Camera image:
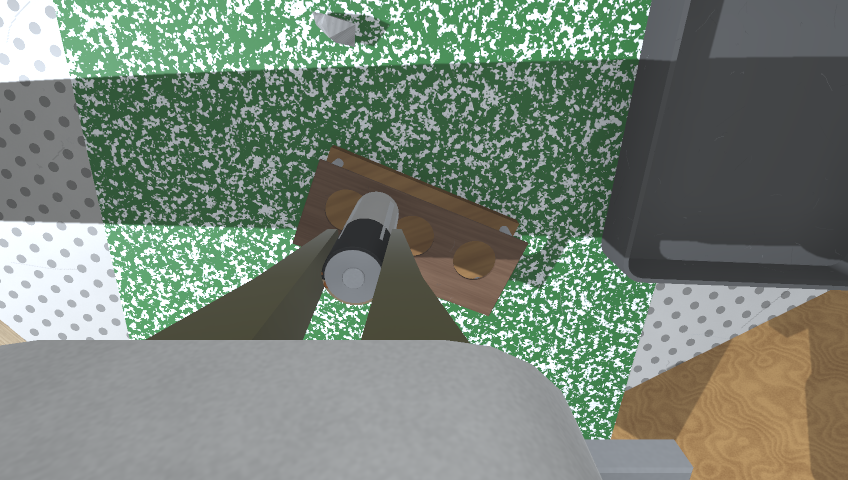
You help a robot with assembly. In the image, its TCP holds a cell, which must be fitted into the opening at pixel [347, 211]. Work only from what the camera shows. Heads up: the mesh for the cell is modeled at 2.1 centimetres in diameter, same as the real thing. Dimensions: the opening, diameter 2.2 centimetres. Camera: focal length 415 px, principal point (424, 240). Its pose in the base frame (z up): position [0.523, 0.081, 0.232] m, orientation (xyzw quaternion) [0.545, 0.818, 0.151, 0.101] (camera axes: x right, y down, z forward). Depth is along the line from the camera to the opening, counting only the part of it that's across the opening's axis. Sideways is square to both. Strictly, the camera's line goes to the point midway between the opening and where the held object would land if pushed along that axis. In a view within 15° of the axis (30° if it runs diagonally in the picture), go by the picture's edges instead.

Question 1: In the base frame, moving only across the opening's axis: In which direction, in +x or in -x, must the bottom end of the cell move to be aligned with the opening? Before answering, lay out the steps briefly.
Move right ≈ -13.2 mm, along [0.07, 1.00, 0.00]
Move away from the camera ≈ 7.5 mm, along [1.00, -0.07, 0.00]
x: -13.2 × 0.07 + 7.5 × 1.0 = 6.6 mm
=> +x
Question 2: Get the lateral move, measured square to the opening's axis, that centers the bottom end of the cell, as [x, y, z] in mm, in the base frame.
[6.5, -13.7, 0.0]
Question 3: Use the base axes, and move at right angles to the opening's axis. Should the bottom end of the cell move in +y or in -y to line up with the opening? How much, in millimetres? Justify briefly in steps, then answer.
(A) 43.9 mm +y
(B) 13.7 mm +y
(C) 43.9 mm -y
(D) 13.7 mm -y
Move right ≈ -13.2 mm, along [0.07, 1.00, 0.00]
Move away from the camera ≈ 7.5 mm, along [1.00, -0.07, 0.00]
y: -13.2 × 1.0 + 7.5 × -0.07 = -13.7 mm
=> D
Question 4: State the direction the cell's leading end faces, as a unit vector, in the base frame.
[0.00, 0.00, -1.00]
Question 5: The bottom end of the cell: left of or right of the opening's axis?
Right
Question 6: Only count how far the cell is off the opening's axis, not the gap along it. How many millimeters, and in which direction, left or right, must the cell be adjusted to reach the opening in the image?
13.2 mm, left
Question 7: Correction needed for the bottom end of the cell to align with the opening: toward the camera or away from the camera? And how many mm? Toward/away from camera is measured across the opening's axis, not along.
7.5 mm away
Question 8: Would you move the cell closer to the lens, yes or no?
No
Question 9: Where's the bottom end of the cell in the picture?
(376, 212)
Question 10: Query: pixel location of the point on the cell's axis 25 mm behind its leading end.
(370, 230)
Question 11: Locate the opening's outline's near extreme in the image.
(356, 191)
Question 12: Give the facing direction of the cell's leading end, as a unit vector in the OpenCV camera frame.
[0.00, -0.36, 0.93]
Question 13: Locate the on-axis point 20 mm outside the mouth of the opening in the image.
(339, 224)
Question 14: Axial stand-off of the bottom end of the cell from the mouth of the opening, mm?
4.6 mm
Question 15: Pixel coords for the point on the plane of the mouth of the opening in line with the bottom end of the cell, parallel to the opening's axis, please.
(377, 209)
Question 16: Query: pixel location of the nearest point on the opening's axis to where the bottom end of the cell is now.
(345, 214)
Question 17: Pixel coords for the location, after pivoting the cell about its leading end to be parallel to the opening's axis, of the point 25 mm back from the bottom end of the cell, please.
(370, 230)
